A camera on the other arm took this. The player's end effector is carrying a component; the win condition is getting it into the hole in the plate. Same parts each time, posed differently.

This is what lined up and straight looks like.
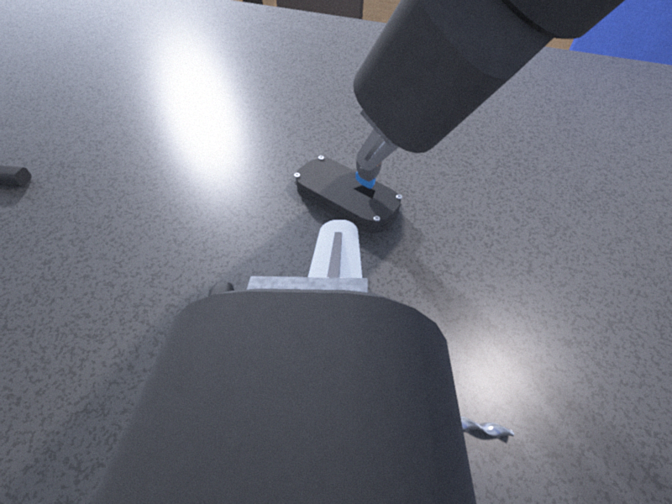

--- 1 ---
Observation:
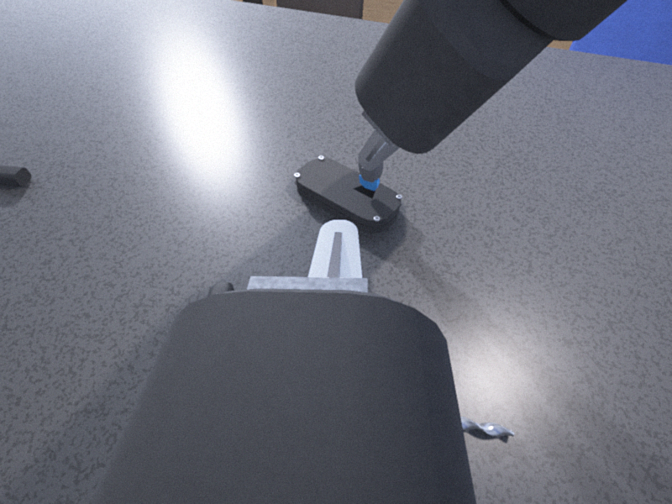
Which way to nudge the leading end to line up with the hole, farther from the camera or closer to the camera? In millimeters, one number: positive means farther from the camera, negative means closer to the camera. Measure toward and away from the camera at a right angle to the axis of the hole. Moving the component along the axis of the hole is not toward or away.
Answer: 2.6
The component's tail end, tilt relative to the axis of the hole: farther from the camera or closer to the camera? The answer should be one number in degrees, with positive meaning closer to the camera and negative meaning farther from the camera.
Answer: -10
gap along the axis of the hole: 5.2 mm
